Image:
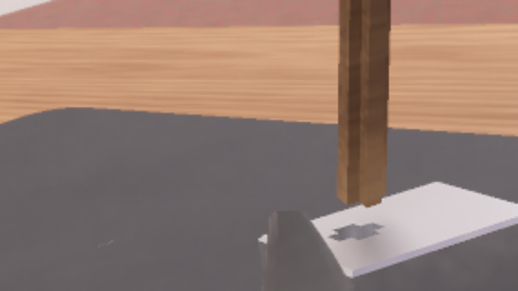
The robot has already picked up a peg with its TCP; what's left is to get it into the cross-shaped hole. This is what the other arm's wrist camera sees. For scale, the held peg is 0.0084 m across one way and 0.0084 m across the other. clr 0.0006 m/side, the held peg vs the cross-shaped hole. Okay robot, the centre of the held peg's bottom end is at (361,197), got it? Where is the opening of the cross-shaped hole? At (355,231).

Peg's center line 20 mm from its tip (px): (363,100)
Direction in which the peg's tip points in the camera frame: [0.00, 0.84, 0.54]

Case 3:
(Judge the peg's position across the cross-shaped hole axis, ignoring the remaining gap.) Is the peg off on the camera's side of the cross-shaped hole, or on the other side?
the other side

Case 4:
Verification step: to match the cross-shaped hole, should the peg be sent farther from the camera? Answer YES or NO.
NO

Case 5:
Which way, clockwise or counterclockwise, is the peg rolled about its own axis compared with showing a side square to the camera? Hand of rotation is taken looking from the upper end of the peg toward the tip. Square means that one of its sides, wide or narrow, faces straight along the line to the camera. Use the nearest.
Counterclockwise

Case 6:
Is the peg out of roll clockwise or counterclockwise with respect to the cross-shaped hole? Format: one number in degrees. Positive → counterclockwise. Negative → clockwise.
0
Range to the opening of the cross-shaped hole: 30.2 cm
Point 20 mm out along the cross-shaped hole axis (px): (339,123)

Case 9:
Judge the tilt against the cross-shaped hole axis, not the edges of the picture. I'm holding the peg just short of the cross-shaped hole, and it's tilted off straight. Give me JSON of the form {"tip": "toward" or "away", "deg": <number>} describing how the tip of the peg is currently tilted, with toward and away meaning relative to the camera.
{"tip": "away", "deg": 16}

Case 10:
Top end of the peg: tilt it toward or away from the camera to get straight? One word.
away
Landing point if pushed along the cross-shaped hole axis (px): (364,213)
